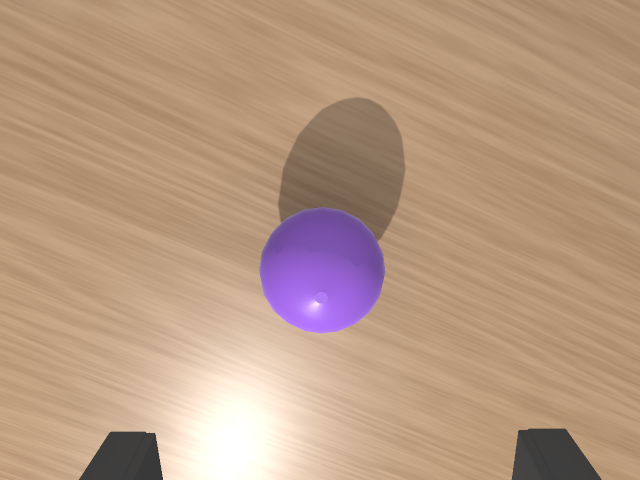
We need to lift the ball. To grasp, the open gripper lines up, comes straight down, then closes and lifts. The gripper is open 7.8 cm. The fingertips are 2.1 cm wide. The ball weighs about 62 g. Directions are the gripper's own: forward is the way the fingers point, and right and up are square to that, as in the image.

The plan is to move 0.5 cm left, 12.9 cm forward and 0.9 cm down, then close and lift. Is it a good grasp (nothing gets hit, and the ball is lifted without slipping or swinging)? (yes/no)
yes

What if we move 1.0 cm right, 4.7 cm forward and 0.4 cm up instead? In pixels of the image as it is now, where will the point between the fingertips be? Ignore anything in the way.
(367, 341)

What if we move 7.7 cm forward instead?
(333, 307)

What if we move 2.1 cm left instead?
(243, 468)

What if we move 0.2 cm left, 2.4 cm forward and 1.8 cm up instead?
(326, 339)
